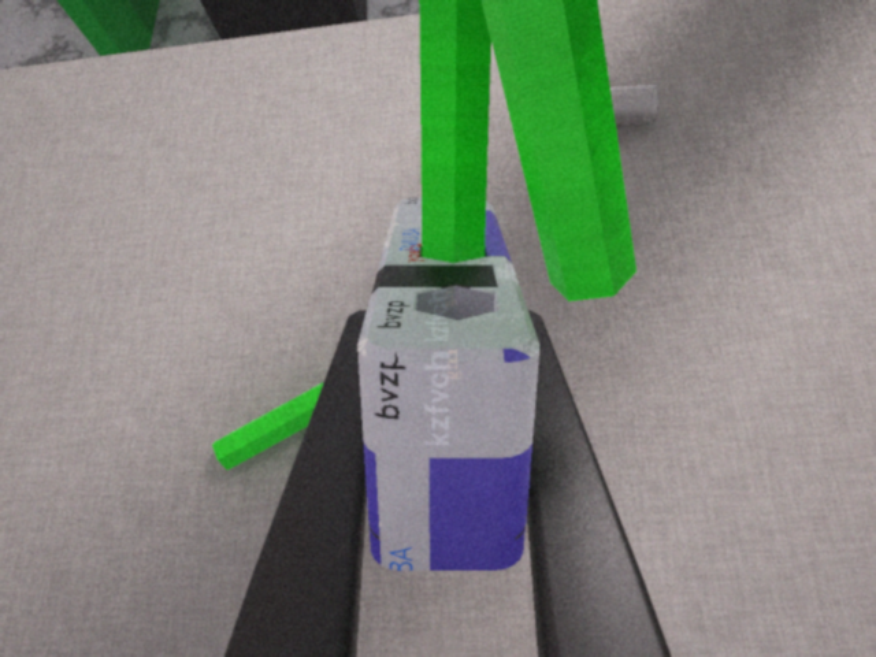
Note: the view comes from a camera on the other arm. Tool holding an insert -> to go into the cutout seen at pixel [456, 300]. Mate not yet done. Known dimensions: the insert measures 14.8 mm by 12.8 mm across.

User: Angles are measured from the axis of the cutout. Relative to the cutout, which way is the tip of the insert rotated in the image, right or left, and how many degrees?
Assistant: Right, 16 degrees
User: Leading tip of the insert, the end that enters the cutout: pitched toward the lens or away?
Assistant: Away
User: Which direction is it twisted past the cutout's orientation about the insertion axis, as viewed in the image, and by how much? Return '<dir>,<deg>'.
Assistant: counterclockwise,15
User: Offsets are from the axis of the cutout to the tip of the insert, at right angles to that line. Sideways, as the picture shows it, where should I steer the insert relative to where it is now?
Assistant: Further left
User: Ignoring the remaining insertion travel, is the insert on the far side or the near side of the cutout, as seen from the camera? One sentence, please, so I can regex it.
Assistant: It is on the far side.
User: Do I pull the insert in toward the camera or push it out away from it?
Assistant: Pull it in toward the camera, 7.7 mm.
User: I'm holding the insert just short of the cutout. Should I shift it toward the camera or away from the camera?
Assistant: I should shift it toward the camera.
